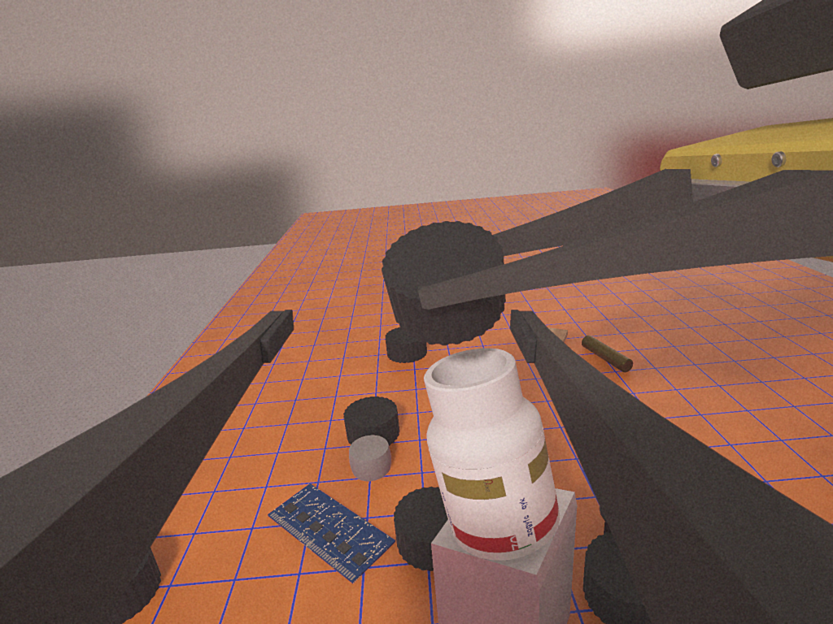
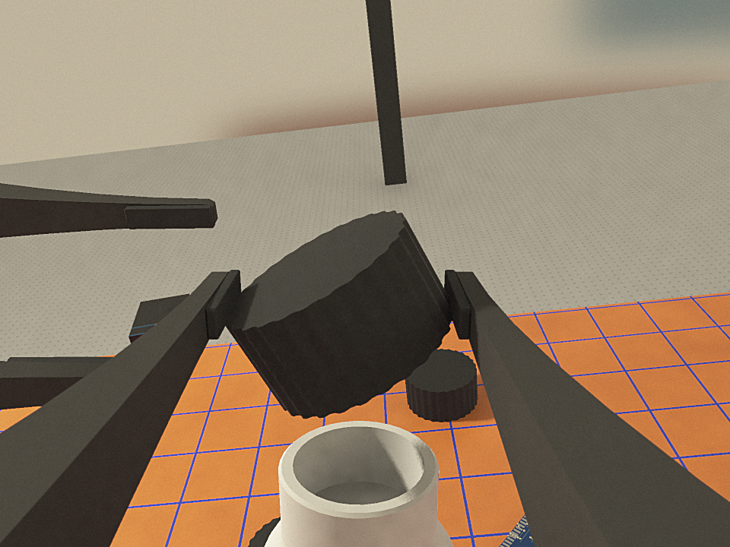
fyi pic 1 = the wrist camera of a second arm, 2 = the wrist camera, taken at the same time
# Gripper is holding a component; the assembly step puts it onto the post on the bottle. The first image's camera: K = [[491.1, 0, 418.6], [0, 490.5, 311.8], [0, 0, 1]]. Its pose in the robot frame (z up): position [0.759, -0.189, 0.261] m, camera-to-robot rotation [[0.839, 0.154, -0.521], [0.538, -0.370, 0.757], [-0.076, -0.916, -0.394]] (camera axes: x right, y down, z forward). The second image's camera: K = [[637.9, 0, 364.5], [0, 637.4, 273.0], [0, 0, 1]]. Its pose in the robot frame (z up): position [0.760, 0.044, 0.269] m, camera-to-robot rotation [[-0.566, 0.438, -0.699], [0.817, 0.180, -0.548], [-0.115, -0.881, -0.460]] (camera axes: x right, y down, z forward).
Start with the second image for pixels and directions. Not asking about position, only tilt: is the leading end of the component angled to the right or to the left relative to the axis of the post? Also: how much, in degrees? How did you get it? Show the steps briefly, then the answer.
Leading end at (365, 349)
20 mm back along its center line: (320, 278)
If it were straight, that would be at (365, 266)
The difference has a component of 44.2 px to the left
At about 4.58 px/mm, that's 44.2 / 4.58 = 9.7 mm
Its tail end leans asin(9.7 / 20) = 29° that way, so its leading end points to the right
=> 29° right
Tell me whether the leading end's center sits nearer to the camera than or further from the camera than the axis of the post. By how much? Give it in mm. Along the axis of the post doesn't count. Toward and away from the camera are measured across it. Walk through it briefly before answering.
The second image: leading end at (365, 349), post at (358, 461)
The first image: leading end at (448, 302), post at (468, 367)
Let g be the gap along the axis, d the offset away from the second image's camera, and s the offset to the right in the second image
s ≈ 1.5 mm
In the second image it looks 24.6 mm out along the axis: 0.82 g + 0.57 d = 24.6
In the first image it looks -1.7 mm across the axis (right is positive): -1.0 d - 0.03 s = -1.7
Solving: g = 28.8 mm, d = 1.7 mm
=> 1.7 mm further
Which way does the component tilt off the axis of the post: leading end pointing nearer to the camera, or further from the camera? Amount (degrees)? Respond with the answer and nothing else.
3° further
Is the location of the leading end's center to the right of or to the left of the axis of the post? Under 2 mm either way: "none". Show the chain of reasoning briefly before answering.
Leading end at (365, 349), post at (358, 461)
Gap along the axis ≈ 28.7 mm
Pushed straight on, it lands at (365, 457)
Its miss has a component of 6.4 px to the right
Scale that way ≈ 4.15 px/mm
Offset = 6.4 / 4.15 = 1.5 mm
=> none
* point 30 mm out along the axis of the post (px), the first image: (452, 299)
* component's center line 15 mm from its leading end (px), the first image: (444, 274)
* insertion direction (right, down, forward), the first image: [0.24, 0.93, 0.28]
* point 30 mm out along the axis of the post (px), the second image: (358, 347)
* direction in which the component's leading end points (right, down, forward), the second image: [0.48, 0.82, 0.31]
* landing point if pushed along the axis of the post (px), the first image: (464, 366)
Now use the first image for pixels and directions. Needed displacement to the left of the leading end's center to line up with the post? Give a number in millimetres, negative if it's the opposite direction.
-1.7
